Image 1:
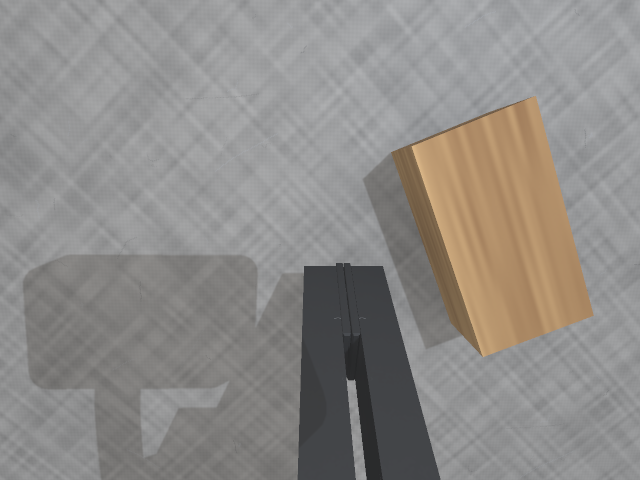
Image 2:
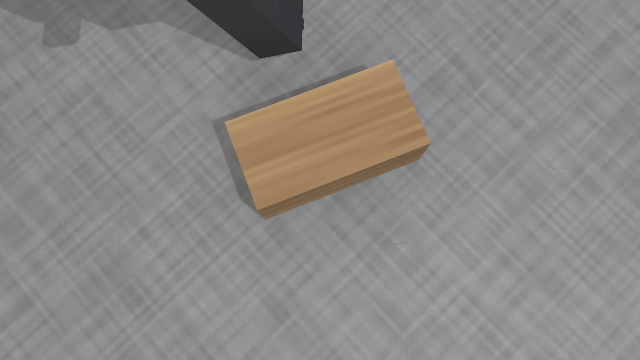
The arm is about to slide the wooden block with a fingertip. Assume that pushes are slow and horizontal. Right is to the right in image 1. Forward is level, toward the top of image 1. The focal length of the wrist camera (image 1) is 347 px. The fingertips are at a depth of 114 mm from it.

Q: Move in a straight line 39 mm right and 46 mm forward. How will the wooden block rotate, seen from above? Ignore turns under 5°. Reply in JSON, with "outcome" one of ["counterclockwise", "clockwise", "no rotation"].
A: {"outcome": "clockwise"}
